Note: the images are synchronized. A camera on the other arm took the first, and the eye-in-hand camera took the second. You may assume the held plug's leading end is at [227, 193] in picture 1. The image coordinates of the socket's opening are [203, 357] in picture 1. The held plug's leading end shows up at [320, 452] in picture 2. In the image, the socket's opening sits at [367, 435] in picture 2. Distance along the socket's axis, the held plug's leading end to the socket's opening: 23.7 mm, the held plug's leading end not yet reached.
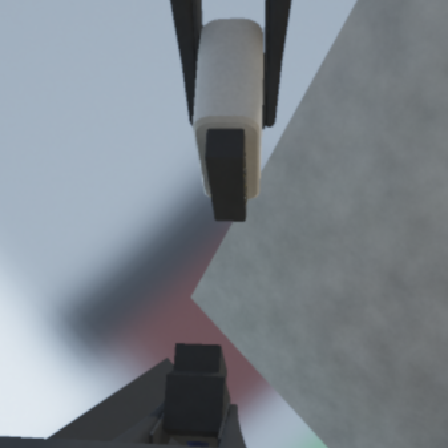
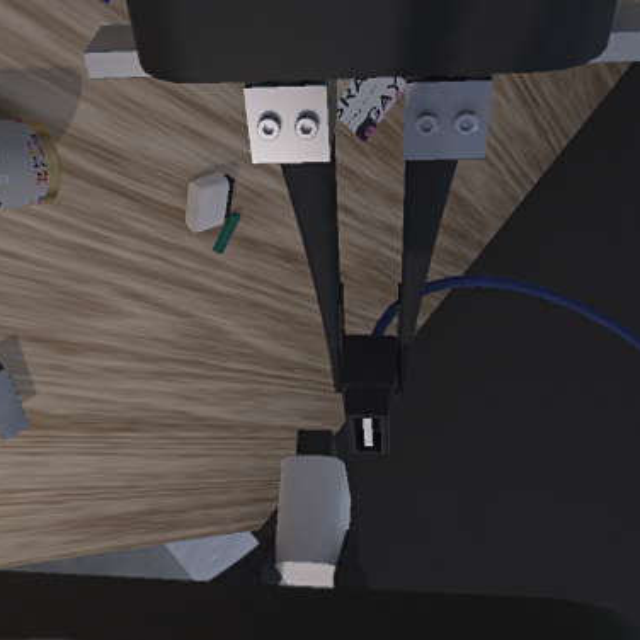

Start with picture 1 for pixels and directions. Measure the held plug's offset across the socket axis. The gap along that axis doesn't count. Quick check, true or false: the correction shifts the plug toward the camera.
False

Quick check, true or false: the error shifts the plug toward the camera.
True

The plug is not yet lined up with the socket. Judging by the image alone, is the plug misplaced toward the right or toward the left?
Toward the right

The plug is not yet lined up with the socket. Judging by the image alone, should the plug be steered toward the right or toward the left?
Toward the left

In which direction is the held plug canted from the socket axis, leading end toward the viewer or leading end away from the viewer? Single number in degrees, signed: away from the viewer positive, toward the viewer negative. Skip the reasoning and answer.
0

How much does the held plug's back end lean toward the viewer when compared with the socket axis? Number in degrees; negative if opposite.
0
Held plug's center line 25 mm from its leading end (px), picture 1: [233, 87]
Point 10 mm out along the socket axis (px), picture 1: [205, 324]
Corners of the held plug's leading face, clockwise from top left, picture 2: [297, 428], [332, 429], [340, 472], [310, 471]
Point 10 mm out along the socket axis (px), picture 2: [366, 468]
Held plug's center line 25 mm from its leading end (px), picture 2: [313, 563]
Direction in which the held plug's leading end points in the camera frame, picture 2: [0.07, -0.95, 0.29]
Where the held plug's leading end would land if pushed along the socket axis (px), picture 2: [326, 355]
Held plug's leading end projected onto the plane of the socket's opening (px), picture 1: [220, 301]
